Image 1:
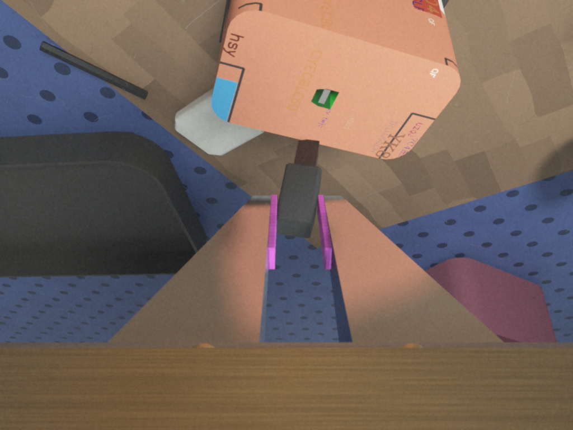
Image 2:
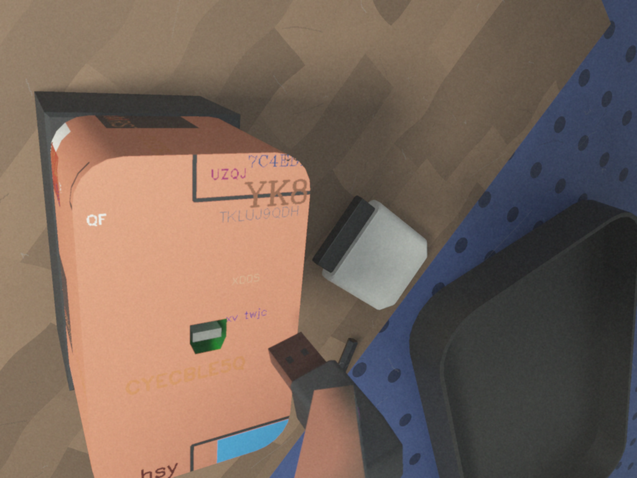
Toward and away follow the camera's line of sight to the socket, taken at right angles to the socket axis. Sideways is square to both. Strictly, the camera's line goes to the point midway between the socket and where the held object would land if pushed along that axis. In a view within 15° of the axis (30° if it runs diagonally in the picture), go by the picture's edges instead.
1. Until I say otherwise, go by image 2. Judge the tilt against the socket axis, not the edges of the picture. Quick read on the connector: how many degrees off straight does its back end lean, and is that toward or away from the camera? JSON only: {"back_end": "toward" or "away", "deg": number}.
{"back_end": "away", "deg": 7.2}
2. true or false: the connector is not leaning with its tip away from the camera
true
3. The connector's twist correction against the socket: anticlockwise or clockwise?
The twist correction is clockwise.
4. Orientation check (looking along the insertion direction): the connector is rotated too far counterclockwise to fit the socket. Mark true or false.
True
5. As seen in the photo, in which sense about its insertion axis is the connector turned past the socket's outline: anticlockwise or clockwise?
anticlockwise
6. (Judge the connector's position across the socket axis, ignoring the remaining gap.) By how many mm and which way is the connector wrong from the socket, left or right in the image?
11.4 mm right
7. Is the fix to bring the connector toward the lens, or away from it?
Toward the lens, 8.0 mm.
